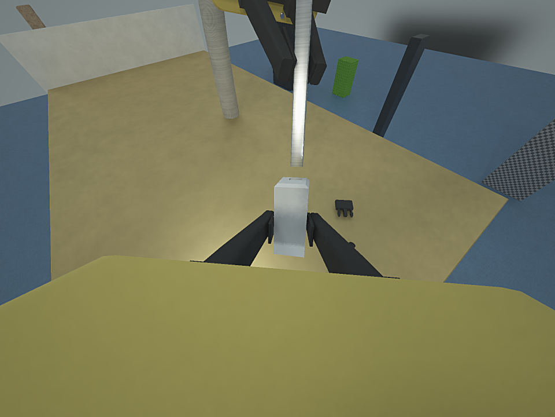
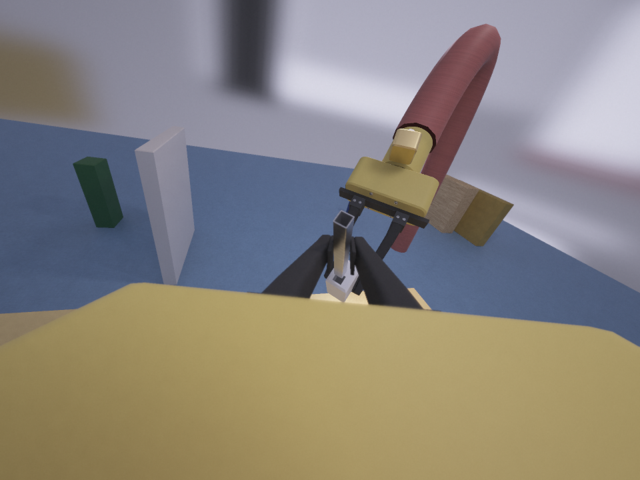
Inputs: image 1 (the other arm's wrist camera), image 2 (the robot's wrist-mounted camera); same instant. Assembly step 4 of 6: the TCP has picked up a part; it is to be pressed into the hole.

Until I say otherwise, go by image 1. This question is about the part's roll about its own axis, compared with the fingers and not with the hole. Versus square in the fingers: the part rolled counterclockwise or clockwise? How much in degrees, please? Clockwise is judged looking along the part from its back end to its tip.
28° clockwise
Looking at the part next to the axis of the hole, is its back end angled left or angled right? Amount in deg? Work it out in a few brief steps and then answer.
Tip at (296, 166)
50 mm back along its center line: (300, 97)
If it were straight, that would be at (300, 97)
The difference has a component of 0.0 px left
At about 1.36 px/mm, that's 0.0 / 1.36 = 0.0 mm
Its back end leans asin(0.0 / 50) = 0° that way
Answer: 0°
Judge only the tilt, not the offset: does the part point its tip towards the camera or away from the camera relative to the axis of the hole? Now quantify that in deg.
0°
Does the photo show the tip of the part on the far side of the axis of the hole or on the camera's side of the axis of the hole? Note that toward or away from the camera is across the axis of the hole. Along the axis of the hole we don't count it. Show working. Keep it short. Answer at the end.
Image 1: tip at (296, 166), hole at (295, 178)
Image 2: tip at (340, 272), hole at (339, 278)
Let g be the gap along the axis, d the offset away from image 1's camera, and s the offset to the right in image 1
s ≈ 0.4 mm
In image 1 it looks 10.4 mm out along the axis: 0.99 g + 0.17 d = 10.4
In image 2 it looks 6.3 mm out along the axis: 0.28 g - 0.87 d + 0.4 s = 6.3
Solving: g = 11.1 mm, d = -3.5 mm
Answer: Camera's side
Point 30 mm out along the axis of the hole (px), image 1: (297, 142)
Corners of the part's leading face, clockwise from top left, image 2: (338, 265), (347, 270), (342, 278), (333, 273)
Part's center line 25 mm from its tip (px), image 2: (340, 264)
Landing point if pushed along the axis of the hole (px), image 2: (340, 275)
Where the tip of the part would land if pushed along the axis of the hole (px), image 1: (296, 179)
